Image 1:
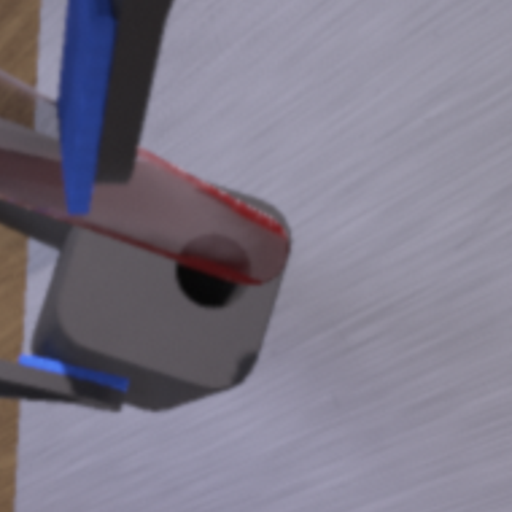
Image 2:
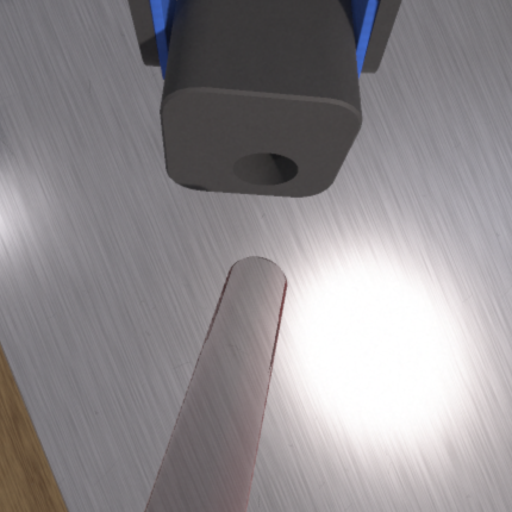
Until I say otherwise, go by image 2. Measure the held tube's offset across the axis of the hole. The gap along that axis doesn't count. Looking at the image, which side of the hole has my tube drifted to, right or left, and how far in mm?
Left, 1.0 mm
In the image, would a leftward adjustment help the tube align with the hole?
No
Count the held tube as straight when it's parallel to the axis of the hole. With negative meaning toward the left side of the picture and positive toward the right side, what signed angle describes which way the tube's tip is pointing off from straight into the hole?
+9°
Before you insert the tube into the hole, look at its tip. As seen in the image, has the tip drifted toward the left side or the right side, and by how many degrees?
The right side, 9 degrees
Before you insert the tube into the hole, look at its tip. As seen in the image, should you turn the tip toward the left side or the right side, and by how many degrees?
The left side, 9 degrees
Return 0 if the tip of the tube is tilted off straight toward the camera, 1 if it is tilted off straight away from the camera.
1
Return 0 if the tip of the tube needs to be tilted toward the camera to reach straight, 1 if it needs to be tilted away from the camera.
0
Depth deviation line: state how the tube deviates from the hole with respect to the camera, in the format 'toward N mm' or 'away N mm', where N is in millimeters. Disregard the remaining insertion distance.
away 1.3 mm
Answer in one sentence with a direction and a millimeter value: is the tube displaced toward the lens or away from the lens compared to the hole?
It is displaced 1.3 mm away from the lens.
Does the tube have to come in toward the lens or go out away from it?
in
